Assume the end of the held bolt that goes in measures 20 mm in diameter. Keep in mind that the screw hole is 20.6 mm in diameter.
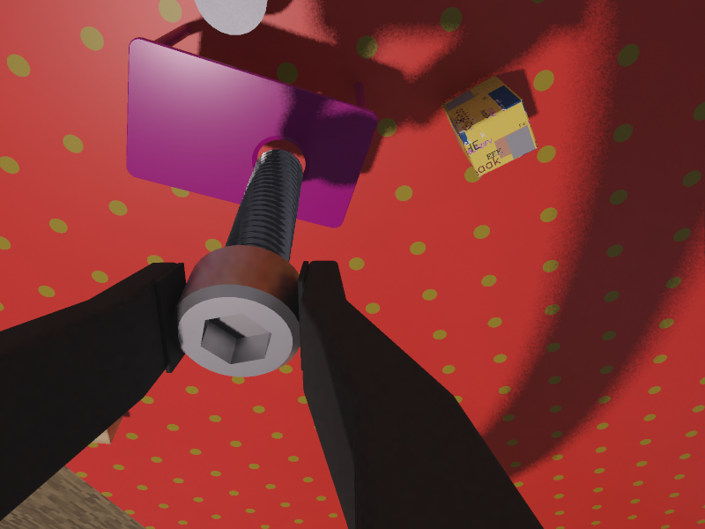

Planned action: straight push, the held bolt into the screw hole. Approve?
Yes. It's lined up and straight, so push it straight in.
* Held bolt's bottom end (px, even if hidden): [279, 170]
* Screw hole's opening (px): [281, 163]
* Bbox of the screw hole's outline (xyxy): [256, 140, 305, 185]
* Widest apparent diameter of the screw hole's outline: 49 px
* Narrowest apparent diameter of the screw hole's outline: 44 px
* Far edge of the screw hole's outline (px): [275, 184]
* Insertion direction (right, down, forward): [-0.03, -0.59, 0.81]
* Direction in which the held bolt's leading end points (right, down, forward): [-0.03, -0.59, 0.81]
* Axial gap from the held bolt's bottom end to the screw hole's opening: 6.9 mm
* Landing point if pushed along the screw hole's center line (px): [280, 163]
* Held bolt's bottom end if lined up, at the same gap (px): [279, 170]
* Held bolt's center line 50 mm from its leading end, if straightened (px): [262, 236]
